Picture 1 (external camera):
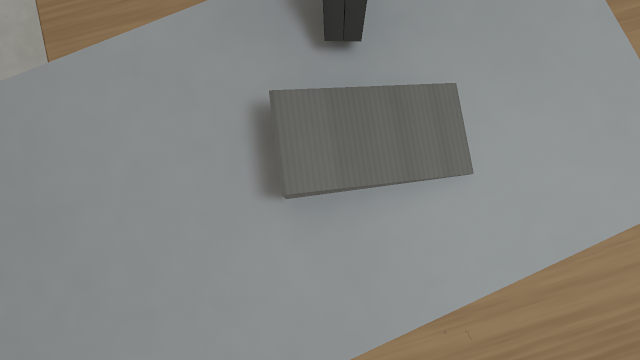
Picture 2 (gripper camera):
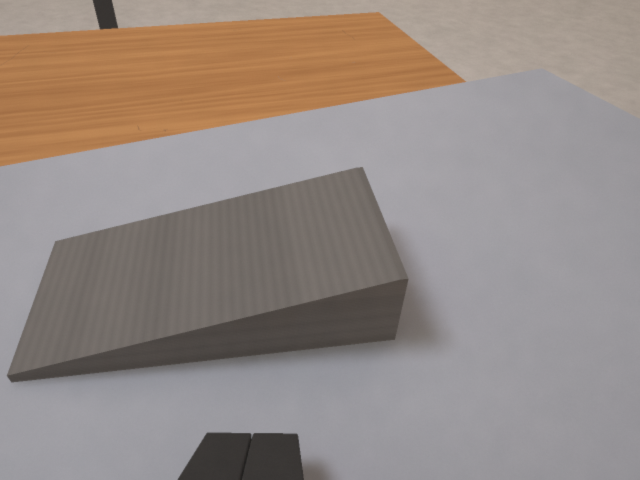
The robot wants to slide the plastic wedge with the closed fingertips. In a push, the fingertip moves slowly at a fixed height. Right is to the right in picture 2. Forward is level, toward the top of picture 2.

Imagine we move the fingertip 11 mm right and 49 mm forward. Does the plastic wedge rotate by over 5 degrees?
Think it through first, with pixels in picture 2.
The push goes from (251, 464) to (307, 295).
In picture 2, it goes mostly up.
The center of mass is at (255, 266). Projected to the push's height, it's at (255, 273).
The push's line passes right of the center of mass.
Pushing up, right of the center of mass, turns it counterclockwise.
Answer: Yes

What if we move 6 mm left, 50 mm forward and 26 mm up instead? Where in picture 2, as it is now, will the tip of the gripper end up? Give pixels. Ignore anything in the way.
(240, 220)

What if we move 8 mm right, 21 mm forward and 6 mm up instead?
(292, 364)

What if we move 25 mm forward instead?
(262, 363)

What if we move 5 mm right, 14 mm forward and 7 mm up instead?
(277, 386)

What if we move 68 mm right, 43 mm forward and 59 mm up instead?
(595, 123)
